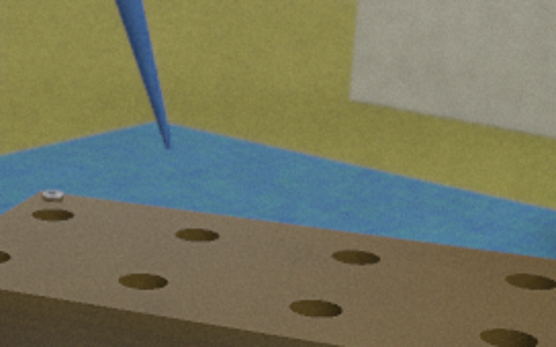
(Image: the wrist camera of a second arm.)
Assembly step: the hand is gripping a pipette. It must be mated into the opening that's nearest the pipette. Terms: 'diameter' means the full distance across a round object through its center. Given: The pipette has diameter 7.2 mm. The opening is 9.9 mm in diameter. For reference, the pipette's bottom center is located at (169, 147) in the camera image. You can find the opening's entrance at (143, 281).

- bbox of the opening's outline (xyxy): [118, 273, 168, 289]
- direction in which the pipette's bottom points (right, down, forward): [0.31, 0.84, 0.44]
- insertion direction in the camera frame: [0.00, 0.95, 0.32]
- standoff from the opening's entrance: 27 mm
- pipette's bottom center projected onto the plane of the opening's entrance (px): (162, 280)
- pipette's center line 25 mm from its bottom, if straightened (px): (175, 18)

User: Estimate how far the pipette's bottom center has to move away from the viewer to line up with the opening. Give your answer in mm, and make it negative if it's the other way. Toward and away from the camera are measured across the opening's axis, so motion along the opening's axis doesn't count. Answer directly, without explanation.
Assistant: -1

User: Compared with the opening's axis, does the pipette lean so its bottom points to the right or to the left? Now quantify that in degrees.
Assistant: right, 16.5°

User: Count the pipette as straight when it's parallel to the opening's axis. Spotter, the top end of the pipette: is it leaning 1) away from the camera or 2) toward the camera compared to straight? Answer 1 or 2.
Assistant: 2

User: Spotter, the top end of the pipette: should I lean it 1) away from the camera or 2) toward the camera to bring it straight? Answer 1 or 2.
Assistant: 1
